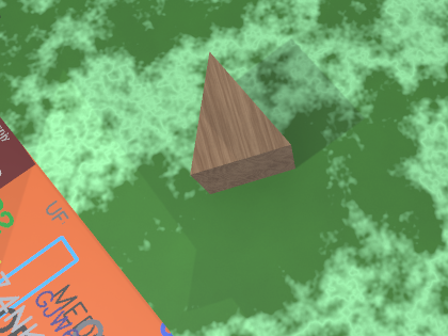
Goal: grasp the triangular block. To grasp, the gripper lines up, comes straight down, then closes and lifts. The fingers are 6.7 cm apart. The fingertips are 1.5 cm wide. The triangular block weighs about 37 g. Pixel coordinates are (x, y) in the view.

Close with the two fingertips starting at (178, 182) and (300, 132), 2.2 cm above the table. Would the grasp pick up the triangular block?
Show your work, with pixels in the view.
Way in: clear.
The fingers overlap it by 2.2 cm from their tips.
Width at the pads: 4.7 cm
Once gripped, the pads press on it head-on.
Weight: about 37 g
Center of mass: (237, 137), 1.3 cm horizontally from the middle of where it's gripped
The pads can hold that.
Answer: Yes.
